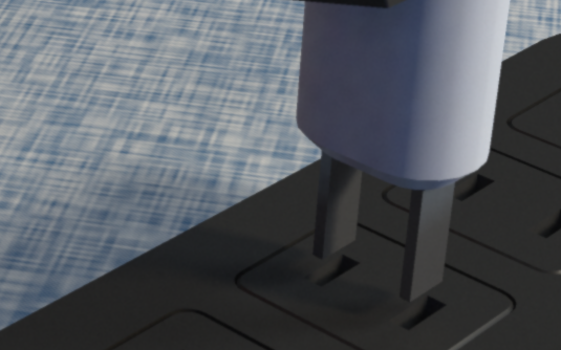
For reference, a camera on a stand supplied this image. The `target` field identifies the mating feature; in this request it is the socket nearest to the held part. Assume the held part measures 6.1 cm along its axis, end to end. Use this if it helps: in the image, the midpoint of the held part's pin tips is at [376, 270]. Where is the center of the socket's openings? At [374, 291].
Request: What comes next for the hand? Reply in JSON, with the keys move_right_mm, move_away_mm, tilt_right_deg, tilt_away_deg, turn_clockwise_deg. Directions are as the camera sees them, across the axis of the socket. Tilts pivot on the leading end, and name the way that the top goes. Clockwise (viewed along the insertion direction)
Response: {"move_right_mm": 0.0, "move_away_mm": 0.0, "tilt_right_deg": 0, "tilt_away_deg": 0, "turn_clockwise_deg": 0}

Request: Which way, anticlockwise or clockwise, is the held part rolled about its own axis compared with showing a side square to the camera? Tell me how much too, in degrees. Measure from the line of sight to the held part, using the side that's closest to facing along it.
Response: 34° clockwise
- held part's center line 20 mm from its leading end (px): [392, 119]
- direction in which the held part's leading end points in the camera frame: [-0.03, 0.87, 0.49]

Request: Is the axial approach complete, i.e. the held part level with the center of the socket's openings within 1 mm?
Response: no
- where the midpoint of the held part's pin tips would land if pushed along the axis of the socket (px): [374, 291]
